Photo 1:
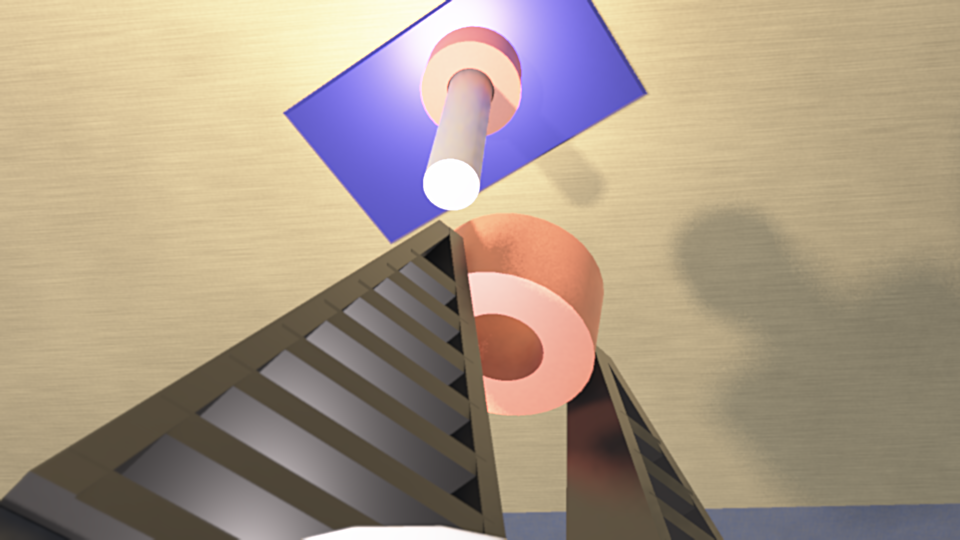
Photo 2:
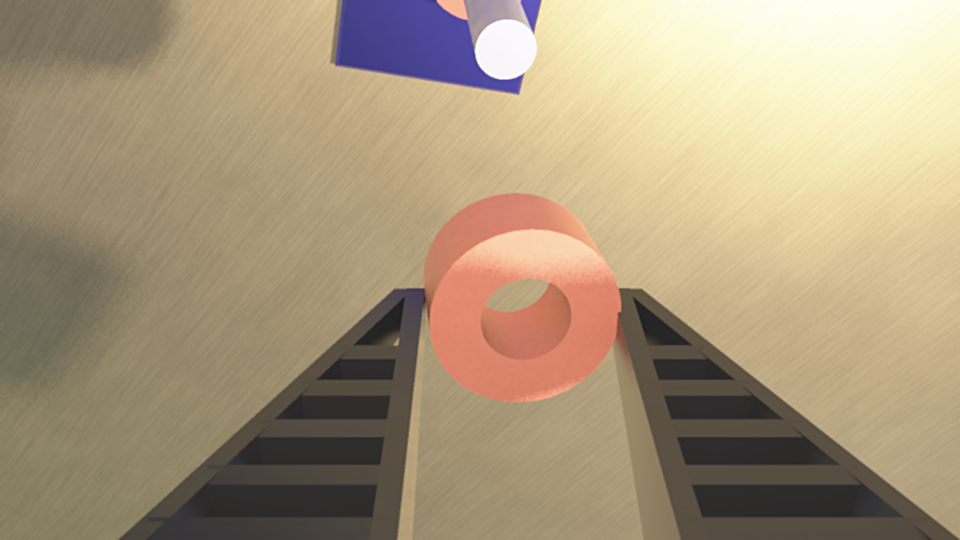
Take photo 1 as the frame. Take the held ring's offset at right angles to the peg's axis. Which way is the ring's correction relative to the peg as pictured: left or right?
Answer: Left
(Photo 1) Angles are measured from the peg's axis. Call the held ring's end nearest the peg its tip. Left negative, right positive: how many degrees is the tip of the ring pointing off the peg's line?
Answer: 8°
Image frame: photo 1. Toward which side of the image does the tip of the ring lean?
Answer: Right
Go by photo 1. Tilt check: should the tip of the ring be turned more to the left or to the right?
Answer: left
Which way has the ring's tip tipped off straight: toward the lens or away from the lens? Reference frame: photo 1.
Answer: Toward the lens, by 7°.
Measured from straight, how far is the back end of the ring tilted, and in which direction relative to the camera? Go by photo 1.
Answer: 7°, away from the camera
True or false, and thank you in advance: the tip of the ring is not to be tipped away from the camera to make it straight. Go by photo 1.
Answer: False
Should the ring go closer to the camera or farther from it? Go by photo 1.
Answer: Farther
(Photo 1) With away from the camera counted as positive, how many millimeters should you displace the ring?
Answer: 9 mm
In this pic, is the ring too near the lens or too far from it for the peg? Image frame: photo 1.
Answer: Too near
